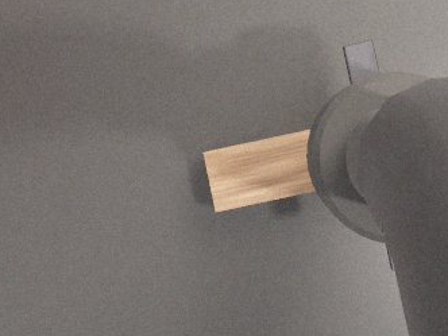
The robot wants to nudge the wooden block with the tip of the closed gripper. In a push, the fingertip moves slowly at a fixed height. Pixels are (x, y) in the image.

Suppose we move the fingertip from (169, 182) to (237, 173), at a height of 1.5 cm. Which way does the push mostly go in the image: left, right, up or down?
right

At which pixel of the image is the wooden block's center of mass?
(270, 168)

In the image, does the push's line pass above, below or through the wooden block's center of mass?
Through it

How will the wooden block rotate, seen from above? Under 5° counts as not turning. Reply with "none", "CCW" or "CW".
none
